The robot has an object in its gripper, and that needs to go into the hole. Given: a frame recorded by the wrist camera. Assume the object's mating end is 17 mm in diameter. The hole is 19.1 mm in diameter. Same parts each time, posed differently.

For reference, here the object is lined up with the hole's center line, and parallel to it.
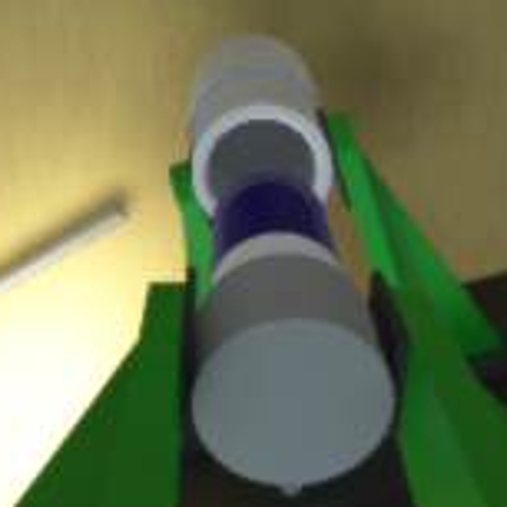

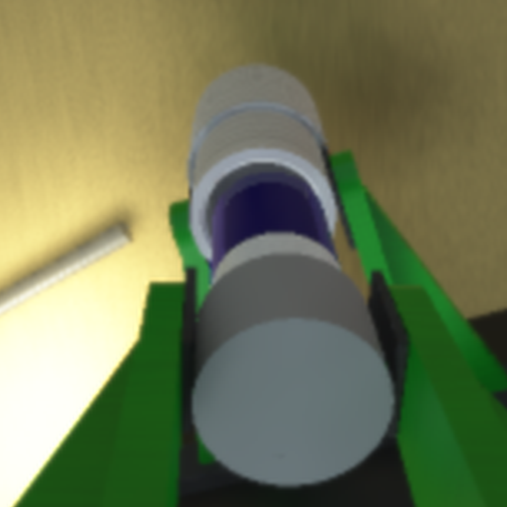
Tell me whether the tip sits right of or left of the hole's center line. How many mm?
Right, 1 mm
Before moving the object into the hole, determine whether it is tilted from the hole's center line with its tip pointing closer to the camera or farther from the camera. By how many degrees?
Closer, 0.1 degrees
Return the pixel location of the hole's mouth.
[262, 217]
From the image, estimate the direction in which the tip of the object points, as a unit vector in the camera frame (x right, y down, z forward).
[0.00, -0.42, 0.91]

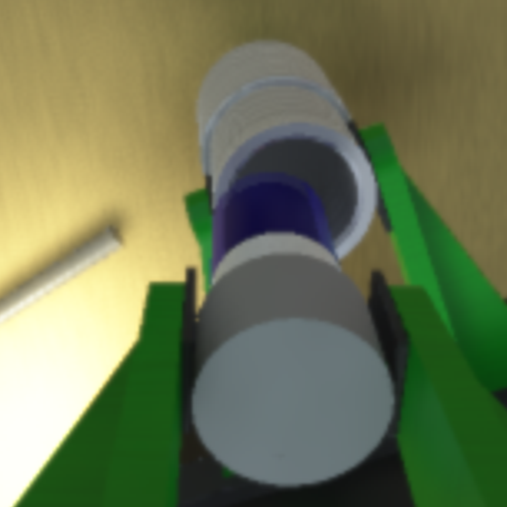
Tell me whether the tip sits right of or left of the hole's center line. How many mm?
Left, 5 mm
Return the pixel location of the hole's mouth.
[295, 201]
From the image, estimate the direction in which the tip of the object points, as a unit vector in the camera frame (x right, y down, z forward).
[0.00, -0.42, 0.91]

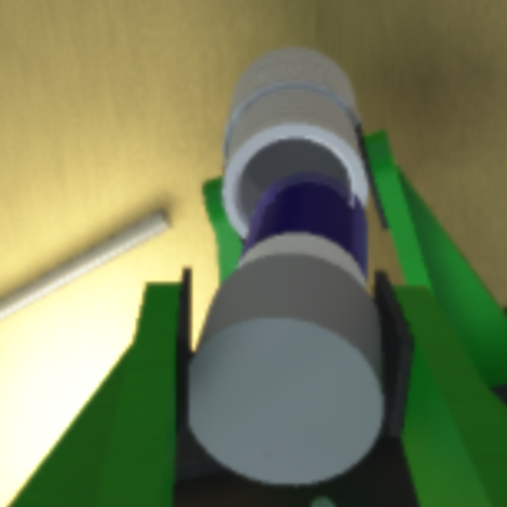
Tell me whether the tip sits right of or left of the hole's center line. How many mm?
Right, 2 mm
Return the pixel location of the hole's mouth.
[294, 193]
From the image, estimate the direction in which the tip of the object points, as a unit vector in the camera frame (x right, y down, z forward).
[0.15, -0.41, 0.90]
